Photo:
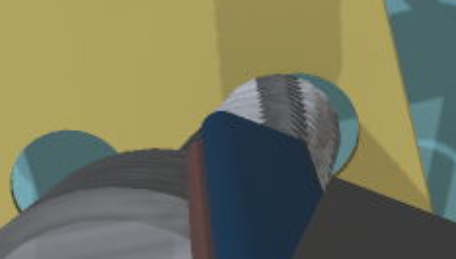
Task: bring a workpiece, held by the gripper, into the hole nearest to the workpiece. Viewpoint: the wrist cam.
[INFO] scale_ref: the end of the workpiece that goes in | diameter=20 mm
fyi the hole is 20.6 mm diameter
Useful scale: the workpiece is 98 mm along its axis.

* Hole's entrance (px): (296, 132)
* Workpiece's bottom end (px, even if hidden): (279, 133)
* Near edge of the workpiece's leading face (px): (270, 77)
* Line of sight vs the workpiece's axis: 13.6°
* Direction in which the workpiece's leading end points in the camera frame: [0.23, -0.12, 0.96]
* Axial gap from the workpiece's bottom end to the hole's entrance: 5 mm
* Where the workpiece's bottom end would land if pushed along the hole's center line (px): (277, 121)
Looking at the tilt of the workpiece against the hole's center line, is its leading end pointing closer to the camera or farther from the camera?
Farther
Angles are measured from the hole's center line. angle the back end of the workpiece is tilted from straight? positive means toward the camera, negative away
+10.3°
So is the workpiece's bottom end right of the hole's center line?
No
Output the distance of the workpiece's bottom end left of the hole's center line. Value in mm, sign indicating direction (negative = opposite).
3
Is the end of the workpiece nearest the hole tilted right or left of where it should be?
right
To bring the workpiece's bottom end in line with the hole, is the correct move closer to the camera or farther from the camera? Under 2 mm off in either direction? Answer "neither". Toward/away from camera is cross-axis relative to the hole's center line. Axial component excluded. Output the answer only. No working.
Farther
